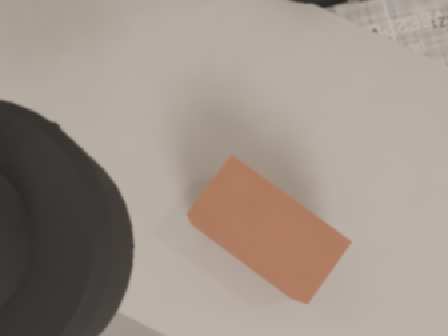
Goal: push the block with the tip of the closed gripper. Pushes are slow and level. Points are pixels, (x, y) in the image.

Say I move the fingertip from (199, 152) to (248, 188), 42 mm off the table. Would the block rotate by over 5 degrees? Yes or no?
Yes
